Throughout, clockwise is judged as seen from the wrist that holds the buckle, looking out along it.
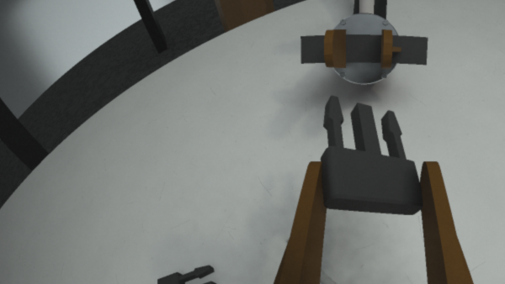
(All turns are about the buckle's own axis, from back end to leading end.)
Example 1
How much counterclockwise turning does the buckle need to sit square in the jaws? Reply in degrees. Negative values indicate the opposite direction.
28
